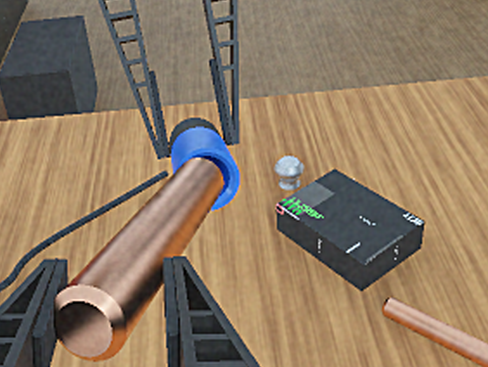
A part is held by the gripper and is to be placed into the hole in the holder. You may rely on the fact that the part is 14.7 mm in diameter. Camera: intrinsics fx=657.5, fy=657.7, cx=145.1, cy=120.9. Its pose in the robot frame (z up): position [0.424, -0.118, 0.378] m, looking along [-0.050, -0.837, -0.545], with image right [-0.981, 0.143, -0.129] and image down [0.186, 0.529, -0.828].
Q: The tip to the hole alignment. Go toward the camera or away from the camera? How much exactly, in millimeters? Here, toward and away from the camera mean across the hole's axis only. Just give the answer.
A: away, 3.6 mm

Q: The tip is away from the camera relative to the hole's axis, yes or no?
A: no

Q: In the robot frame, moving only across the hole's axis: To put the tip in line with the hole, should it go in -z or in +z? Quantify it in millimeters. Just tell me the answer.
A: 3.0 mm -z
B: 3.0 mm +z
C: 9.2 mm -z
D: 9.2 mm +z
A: A

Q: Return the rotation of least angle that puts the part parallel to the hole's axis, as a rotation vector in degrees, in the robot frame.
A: [-1, -7, 16]

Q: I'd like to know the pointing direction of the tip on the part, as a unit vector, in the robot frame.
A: [-0.38, -0.84, -0.38]
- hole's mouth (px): (207, 179)
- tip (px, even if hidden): (201, 179)
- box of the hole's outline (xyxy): [184, 157, 230, 201]
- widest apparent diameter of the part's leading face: 35 px
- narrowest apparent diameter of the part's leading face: 32 px
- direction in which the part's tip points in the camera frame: [0.30, -0.20, 0.93]
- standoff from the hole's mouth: 10.3 mm
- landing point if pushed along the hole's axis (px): (198, 170)
